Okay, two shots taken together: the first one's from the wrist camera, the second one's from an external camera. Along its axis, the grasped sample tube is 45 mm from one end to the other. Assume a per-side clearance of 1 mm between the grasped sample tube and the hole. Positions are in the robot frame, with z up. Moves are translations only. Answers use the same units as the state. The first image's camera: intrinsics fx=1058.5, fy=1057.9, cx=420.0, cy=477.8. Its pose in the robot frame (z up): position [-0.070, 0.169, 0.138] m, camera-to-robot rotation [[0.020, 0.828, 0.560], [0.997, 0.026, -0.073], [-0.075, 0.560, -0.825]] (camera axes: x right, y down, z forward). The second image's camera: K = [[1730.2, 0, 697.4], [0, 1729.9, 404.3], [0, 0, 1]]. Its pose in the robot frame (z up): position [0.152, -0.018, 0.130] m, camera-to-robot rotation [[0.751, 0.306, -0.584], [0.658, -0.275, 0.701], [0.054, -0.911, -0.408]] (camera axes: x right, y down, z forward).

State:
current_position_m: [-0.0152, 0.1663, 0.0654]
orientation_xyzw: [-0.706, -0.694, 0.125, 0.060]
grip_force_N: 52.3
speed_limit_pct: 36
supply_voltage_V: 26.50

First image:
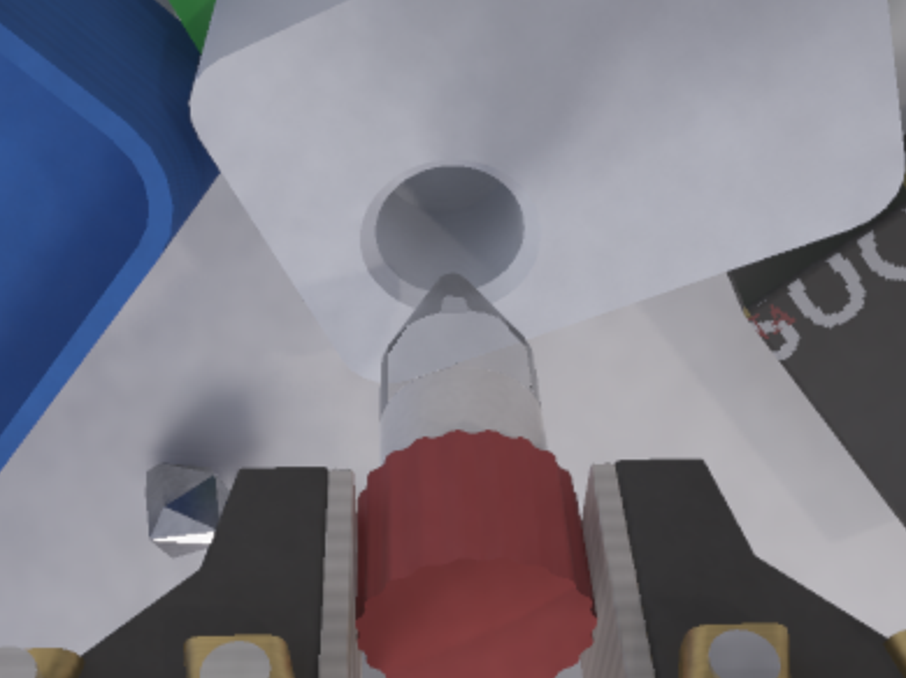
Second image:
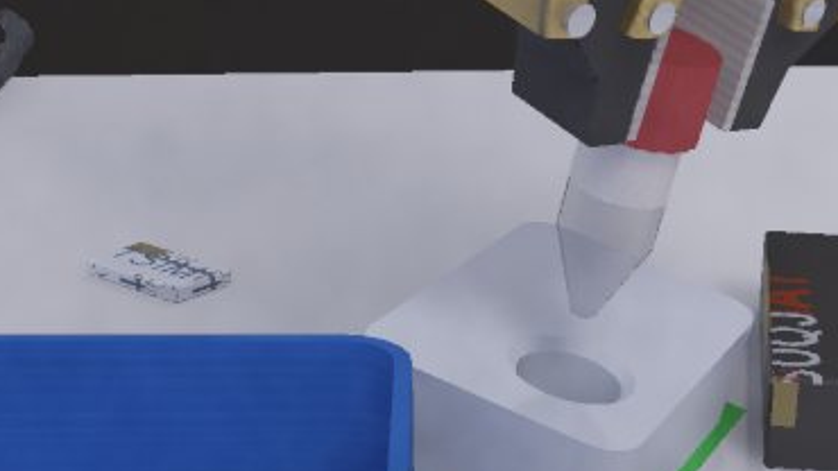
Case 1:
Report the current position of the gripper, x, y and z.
[-0.0152, 0.1663, 0.0654]
